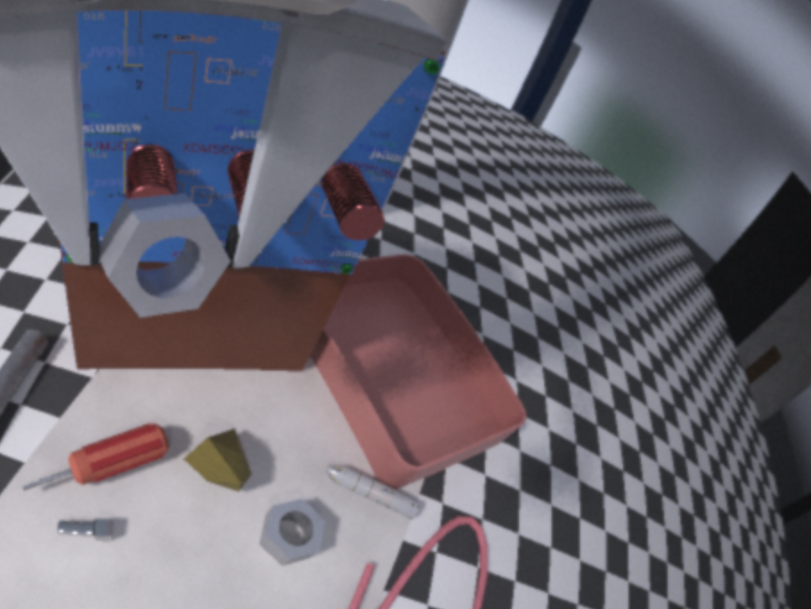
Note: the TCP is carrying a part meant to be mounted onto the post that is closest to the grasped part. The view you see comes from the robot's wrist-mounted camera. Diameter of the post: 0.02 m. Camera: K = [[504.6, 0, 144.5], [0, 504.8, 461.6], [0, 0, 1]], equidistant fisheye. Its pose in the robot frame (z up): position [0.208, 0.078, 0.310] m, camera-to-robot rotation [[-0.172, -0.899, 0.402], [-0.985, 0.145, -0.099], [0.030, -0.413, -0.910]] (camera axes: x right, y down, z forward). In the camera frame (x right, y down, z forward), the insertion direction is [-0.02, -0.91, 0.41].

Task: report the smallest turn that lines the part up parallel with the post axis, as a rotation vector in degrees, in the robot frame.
[-2, -13, -14]
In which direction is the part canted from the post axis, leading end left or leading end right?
Left
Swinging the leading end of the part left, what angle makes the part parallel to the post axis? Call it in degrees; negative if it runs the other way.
-15
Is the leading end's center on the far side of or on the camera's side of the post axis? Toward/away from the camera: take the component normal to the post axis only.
Camera's side
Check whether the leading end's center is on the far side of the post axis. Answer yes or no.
No
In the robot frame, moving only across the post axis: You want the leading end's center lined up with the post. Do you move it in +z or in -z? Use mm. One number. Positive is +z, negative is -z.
-10.7
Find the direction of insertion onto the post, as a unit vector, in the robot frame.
[0.99, -0.15, 0.00]
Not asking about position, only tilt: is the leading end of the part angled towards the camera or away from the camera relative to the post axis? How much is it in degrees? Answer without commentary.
12 degrees away
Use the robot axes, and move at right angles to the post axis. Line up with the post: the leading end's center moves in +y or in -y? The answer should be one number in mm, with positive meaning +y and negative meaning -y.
-0.8
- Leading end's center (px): (154, 242)
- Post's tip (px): (152, 206)
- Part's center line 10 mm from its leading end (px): (163, 256)
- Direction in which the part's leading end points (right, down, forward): [-0.27, -0.77, 0.58]
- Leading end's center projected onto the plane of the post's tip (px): (151, 183)
